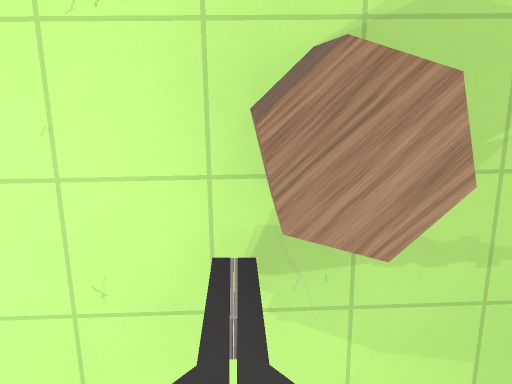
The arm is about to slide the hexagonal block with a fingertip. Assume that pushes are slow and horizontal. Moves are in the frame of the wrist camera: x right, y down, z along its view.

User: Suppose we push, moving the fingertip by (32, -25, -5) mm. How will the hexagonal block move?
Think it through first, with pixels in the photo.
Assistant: The push goes from (234, 279) to (350, 193).
In the photo, it goes mostly right.
The center of mass is at (347, 142). Projected to the push's height, it's at (339, 137).
The push's line passes below the center of mass.
Pushing right, below the center of mass, turns it counterclockwise.
Answer: It slides, and turns counterclockwise by about 20° (seen from above).
